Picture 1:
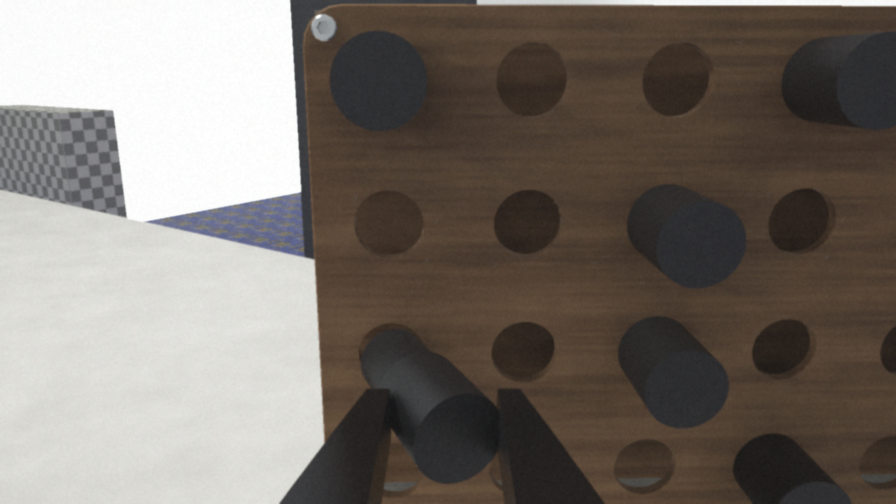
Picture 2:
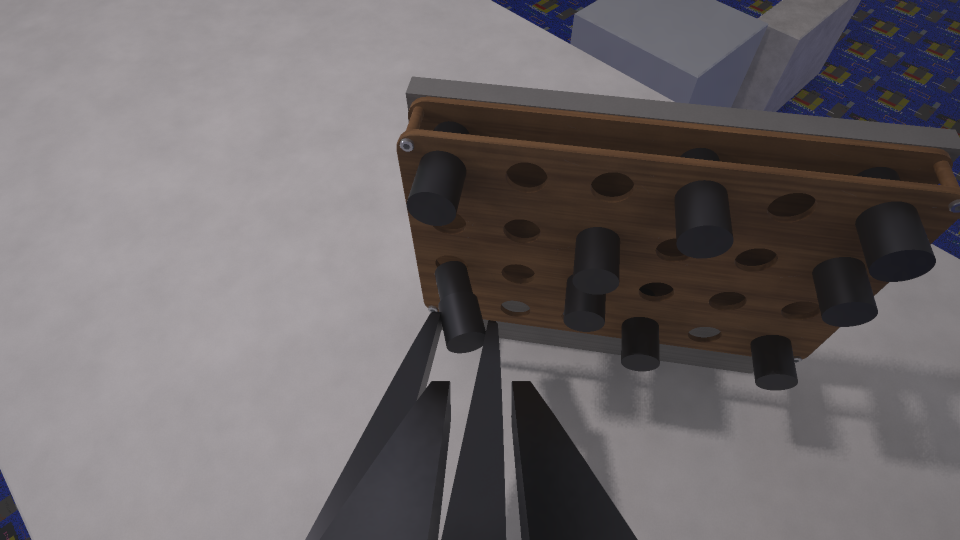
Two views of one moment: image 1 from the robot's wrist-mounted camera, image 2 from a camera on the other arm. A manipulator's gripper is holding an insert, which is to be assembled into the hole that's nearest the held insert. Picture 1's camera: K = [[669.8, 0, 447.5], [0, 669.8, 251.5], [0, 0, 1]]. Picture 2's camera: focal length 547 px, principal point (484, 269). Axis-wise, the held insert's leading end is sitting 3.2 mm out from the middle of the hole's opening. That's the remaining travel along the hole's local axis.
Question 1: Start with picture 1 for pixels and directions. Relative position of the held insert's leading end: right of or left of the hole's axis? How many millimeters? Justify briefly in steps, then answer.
Tip at (391, 358), hole at (392, 354)
Gap along the axis ≈ 3.2 mm
Pushed straight in, it lands at (391, 353)
Its miss has a component of 0.3 px left
Scale that way ≈ 3.7 px/mm
Offset = 0.3 / 3.7 = 0.1 mm
Answer: Left, 0.1 mm
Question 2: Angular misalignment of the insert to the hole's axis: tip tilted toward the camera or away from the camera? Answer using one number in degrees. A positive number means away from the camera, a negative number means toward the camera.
3
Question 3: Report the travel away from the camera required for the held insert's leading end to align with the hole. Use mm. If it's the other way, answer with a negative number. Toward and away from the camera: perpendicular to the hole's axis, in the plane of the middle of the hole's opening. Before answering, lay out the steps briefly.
Picture 1: tip at (391, 358), hole at (392, 354)
Picture 2: tip at (450, 270), hole at (451, 265)
Let g be the gap along the axis, d the offset away from picture 1's camera, and s the offset to the right in picture 1
s ≈ -0.1 mm
In picture 1 it looks 1.2 mm out along the axis: 0.41 g + 0.91 d = 1.2
In picture 2 it looks 2.6 mm out along the axis: 0.83 g + 0.56 d - 0.02 s = 2.6
Solving: g = 3.2 mm, d = -0.1 mm
Answer: 0.1
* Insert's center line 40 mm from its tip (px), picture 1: (451, 429)
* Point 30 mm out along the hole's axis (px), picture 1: (384, 407)
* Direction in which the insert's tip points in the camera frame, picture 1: [-0.40, -0.24, 0.89]
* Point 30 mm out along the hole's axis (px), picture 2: (440, 313)
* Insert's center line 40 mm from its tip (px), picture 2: (465, 335)
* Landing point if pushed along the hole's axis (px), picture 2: (451, 265)
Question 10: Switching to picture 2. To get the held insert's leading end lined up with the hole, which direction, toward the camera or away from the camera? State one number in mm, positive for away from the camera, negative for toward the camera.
0.1
